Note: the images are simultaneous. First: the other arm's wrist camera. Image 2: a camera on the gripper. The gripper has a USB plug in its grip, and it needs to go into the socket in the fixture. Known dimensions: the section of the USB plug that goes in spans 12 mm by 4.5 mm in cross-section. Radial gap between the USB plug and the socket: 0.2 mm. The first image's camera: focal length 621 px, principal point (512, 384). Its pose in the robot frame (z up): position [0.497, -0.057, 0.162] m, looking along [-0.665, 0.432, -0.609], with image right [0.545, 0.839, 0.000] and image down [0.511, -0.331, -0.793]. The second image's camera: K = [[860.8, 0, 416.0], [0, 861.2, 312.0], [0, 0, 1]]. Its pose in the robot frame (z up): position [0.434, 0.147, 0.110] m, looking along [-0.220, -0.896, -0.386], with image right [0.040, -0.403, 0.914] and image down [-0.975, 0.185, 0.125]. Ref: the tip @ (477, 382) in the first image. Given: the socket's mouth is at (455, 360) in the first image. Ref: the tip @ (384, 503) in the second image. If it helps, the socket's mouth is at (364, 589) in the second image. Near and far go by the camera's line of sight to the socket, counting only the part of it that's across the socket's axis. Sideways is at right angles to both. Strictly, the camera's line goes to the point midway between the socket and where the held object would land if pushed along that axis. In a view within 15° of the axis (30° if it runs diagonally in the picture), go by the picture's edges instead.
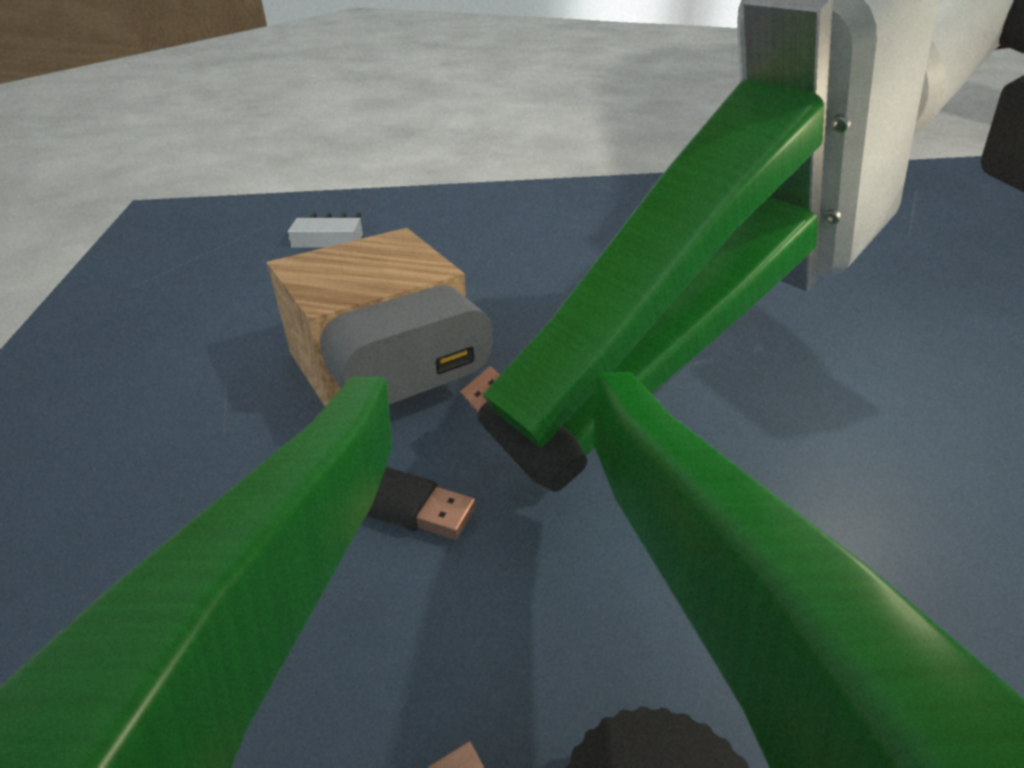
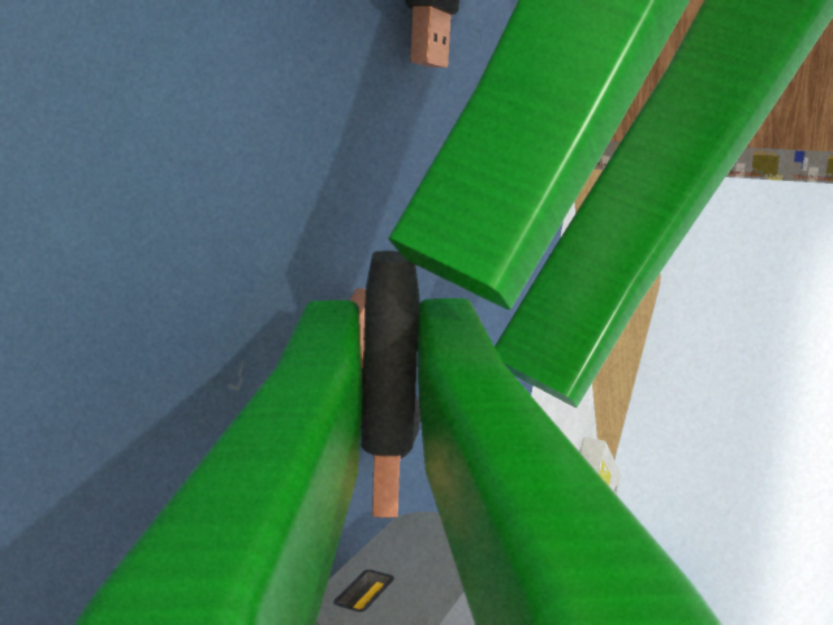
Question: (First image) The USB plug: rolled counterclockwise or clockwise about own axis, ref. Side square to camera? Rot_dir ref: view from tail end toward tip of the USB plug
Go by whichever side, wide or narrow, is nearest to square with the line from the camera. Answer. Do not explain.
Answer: Clockwise
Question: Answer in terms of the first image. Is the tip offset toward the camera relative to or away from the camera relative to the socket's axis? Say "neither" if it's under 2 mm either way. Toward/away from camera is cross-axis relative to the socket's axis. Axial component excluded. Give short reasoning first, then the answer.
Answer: The first image: tip at (477, 382), socket at (455, 360)
The second image: tip at (384, 503), socket at (364, 589)
Let g be the gap along the axis, d the offset away from the first image's camera, and s the offset to the right in the first image
s ≈ 0.1 mm
In the first image it looks 9.5 mm out along the axis: 0.68 g + 0.73 d = 9.5
In the second image it looks 3.2 mm across the axis (right is positive): -0.99 d + 0.11 s = 3.2
Solving: g = 17.4 mm, d = -3.2 mm
So: Toward
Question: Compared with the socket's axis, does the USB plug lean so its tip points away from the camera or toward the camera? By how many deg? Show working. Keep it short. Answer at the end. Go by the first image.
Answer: If it were straight, the USB plug would be seen about 46° from end-on
It's seen about 46° from end-on
Its tail end leans 46 - 46 = 0°
So: 0°
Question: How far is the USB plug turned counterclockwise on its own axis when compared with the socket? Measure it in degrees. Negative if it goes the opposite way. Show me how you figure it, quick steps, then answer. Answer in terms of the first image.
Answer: Across its tip, its midline runs from (462, 395) to (492, 369)
Matched to the socket, that would run from (460, 389) to (494, 376)
So it's rolled about 26° counterclockwise
So: 26
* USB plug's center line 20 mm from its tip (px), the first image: (514, 418)
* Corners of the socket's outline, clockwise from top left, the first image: (437, 360), (471, 348), (472, 360), (438, 372)
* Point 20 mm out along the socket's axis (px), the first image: (487, 392)
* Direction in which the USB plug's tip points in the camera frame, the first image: [-0.54, -0.51, 0.67]
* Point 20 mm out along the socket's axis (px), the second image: (367, 489)
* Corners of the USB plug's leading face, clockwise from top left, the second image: (372, 488), (396, 489), (397, 518), (372, 517)
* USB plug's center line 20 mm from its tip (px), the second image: (388, 398)
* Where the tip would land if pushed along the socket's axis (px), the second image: (381, 589)
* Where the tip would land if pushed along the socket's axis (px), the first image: (450, 355)
